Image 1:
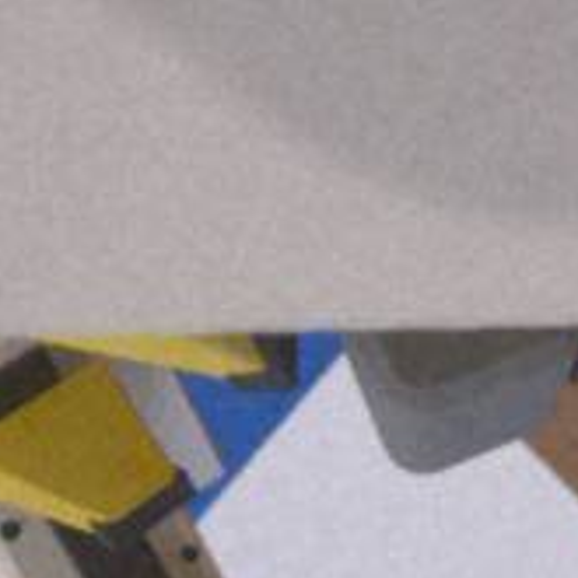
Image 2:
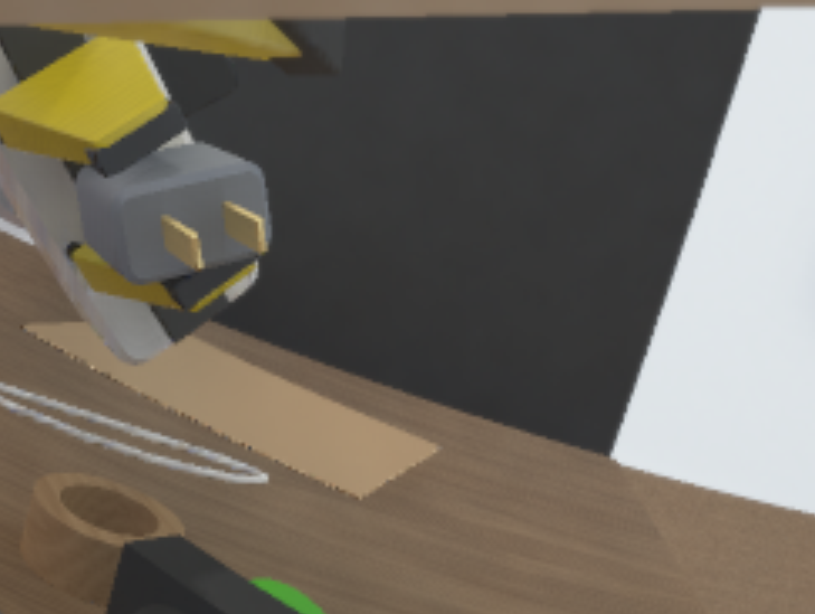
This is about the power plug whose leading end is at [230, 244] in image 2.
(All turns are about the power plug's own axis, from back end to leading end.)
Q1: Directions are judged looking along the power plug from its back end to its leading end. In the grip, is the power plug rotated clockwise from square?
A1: No

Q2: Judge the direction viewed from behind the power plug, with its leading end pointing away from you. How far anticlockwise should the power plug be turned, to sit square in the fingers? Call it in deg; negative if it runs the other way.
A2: -21.4
